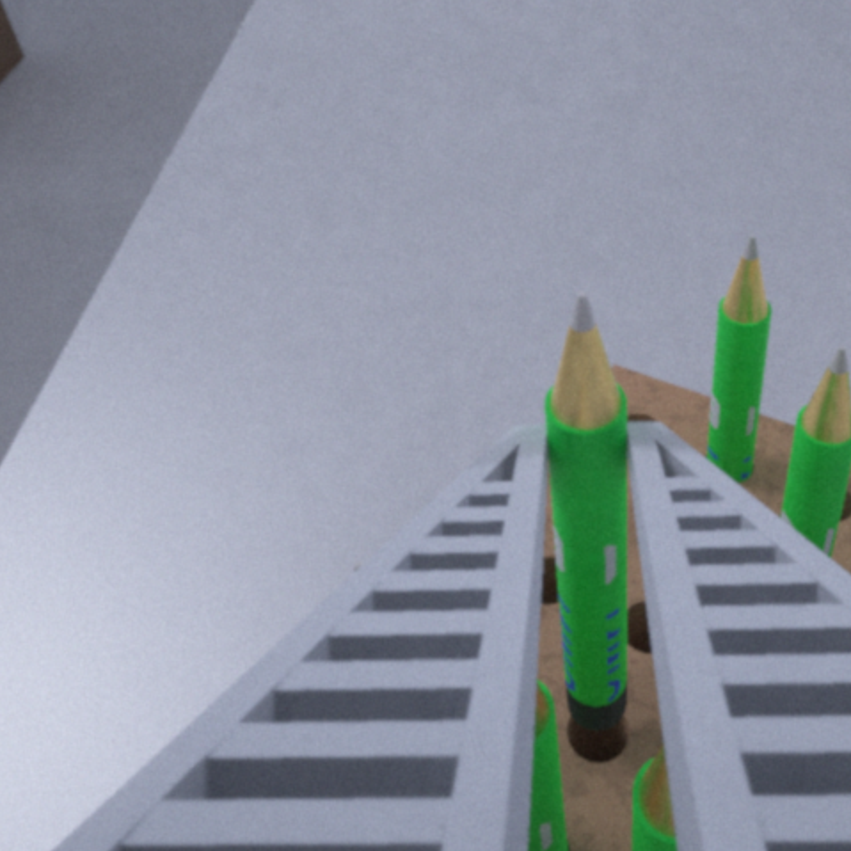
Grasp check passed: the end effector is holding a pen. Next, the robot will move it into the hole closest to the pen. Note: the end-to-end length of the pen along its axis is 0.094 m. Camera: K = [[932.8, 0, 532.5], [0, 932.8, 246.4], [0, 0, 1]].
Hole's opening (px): [597, 730]
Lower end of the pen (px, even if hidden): [596, 703]
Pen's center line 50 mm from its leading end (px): [590, 528]
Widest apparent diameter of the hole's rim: 64 px
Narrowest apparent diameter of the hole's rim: 61 px
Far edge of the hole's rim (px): [596, 699]
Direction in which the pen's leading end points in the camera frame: [0.06, 0.80, 0.60]
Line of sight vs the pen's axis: 27°
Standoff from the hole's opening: 9.4 mm
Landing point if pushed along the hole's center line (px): [597, 728]
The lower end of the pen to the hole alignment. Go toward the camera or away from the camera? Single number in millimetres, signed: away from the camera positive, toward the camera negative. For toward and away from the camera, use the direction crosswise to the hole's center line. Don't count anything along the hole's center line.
-0.3
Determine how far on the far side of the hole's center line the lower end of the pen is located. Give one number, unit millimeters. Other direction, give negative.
+0.3
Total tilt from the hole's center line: 0°
